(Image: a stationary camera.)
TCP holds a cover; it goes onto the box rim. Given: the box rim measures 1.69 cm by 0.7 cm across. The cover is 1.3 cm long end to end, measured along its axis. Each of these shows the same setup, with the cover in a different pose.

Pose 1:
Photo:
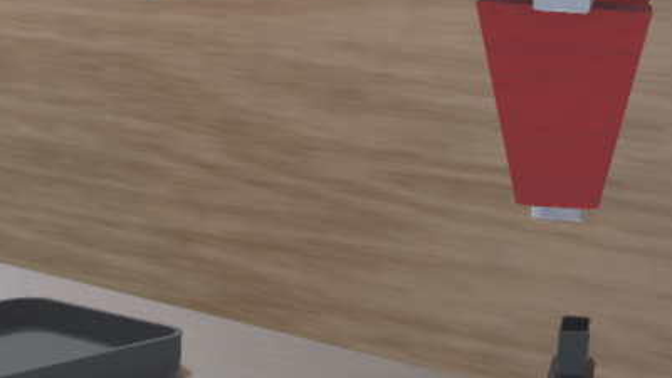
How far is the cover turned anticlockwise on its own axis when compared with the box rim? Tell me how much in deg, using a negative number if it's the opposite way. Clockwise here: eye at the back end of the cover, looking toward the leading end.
0
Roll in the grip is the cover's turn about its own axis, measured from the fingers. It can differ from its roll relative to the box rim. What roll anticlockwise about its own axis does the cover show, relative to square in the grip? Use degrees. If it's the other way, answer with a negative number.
0
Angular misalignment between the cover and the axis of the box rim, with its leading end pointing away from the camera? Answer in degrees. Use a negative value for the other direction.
-6
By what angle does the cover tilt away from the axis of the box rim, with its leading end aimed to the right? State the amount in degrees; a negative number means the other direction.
-1

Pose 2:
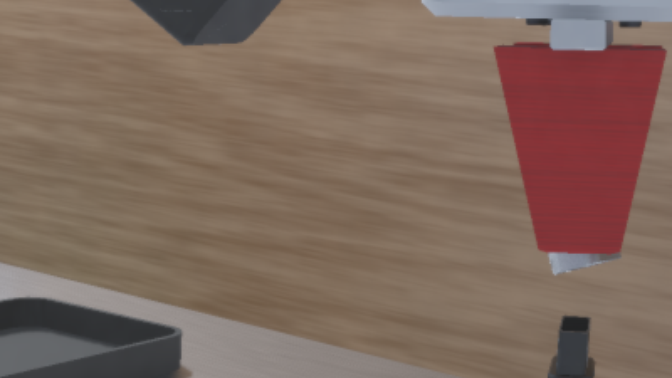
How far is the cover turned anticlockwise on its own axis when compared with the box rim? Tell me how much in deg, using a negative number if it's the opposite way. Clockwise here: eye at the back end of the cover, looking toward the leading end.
-16
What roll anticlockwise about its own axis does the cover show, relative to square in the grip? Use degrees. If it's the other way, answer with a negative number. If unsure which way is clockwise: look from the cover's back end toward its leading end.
-14
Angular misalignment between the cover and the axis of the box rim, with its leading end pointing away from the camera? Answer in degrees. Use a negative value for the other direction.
-11
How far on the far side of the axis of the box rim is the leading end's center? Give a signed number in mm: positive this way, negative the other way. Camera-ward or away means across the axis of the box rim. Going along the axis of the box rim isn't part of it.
-0.1
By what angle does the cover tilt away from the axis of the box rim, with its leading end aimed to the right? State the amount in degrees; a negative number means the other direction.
18

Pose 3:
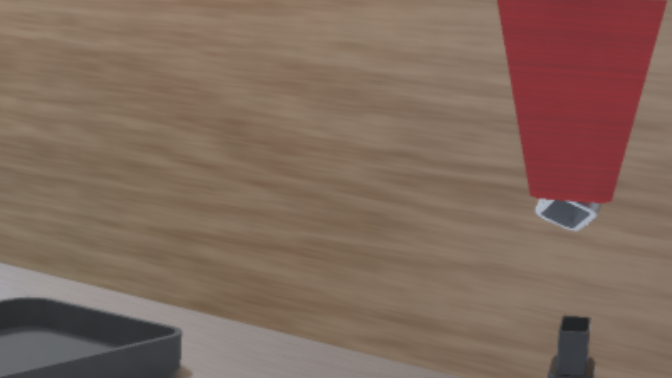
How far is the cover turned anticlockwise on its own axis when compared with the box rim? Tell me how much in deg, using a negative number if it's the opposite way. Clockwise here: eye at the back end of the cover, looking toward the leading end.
12
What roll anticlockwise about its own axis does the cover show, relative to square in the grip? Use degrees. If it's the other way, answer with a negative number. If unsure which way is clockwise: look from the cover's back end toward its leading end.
8
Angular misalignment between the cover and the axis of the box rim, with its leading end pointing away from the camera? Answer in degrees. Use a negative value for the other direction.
-26
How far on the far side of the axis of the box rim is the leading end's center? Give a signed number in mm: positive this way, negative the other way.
1.4
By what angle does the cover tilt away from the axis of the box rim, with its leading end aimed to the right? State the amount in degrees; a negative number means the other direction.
-17

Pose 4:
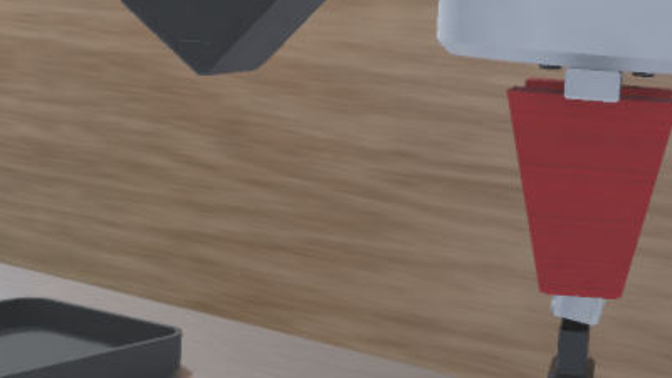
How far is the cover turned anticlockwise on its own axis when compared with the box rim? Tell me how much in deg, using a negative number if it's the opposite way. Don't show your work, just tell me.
0
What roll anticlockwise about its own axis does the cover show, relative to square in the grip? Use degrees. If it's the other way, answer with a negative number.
1
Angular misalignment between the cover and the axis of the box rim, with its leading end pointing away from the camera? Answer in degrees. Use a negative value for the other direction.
7
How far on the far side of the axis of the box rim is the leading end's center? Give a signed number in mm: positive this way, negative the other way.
2.2
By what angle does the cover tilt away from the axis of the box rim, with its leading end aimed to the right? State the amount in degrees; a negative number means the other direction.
-11

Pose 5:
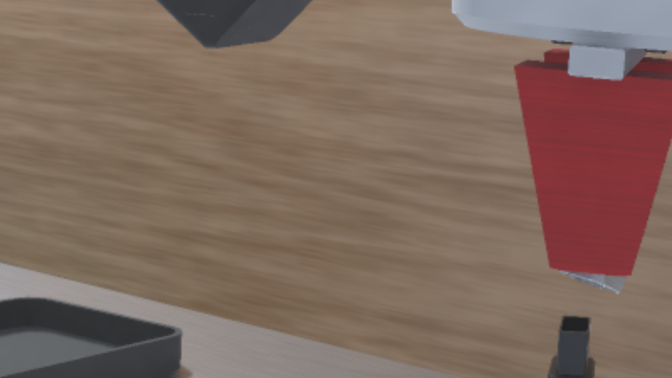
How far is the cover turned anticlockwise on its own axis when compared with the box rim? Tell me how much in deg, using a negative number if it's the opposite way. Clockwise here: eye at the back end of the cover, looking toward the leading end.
-16
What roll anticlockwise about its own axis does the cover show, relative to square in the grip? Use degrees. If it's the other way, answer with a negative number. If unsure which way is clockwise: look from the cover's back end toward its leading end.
-14
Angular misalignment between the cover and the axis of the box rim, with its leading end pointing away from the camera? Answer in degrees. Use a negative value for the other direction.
-14
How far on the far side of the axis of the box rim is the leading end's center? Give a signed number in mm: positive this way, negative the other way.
-1.8
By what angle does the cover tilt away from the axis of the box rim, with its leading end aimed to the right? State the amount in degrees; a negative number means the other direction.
-14

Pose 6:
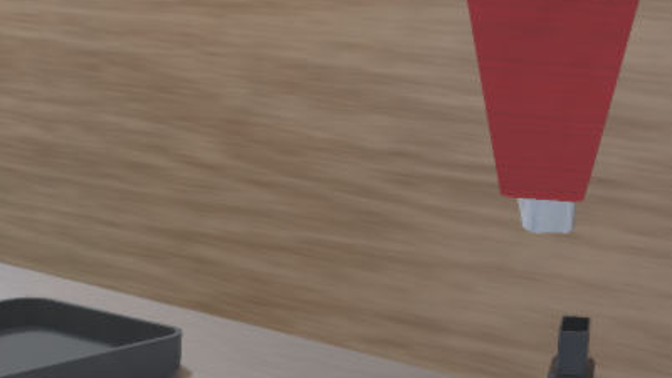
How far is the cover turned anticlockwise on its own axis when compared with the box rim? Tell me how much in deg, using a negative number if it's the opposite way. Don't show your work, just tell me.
10
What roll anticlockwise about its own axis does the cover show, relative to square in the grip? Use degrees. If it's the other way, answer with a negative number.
10
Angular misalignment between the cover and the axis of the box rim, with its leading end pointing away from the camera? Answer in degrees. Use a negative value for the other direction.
15
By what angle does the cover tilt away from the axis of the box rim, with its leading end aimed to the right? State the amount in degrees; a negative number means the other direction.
1

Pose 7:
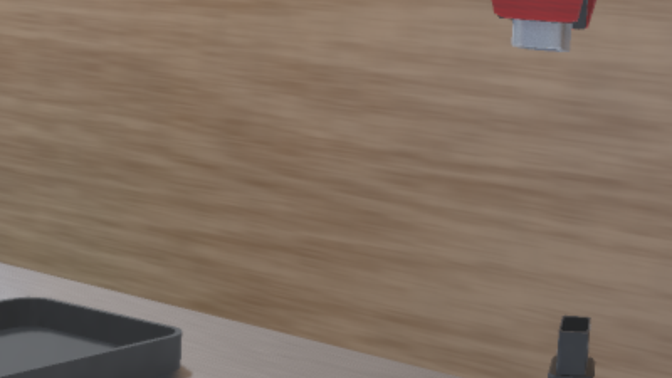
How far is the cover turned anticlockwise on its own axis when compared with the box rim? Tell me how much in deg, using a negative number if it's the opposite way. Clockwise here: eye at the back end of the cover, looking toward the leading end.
-3
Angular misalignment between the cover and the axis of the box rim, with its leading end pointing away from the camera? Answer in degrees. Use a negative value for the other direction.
-3
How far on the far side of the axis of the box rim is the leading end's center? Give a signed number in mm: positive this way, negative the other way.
4.8
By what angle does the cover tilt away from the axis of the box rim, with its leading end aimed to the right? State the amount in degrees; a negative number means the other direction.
0

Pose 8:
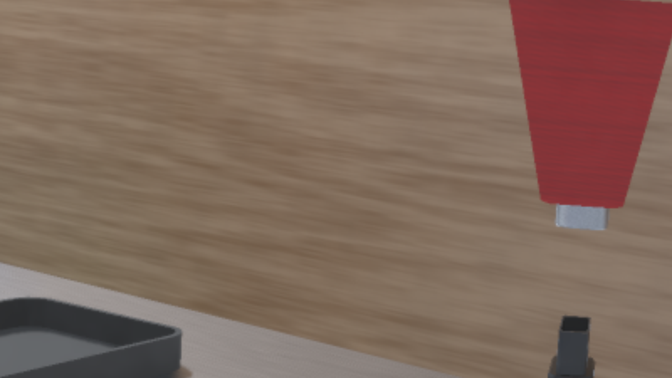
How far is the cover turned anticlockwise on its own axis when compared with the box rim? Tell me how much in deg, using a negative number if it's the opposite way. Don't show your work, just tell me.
0
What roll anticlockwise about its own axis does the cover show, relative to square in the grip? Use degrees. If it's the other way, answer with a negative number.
0
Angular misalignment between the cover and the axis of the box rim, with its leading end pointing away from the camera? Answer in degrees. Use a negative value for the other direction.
0
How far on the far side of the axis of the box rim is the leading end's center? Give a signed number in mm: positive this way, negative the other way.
0.0
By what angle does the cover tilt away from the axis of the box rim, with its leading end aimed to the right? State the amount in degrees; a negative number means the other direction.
0
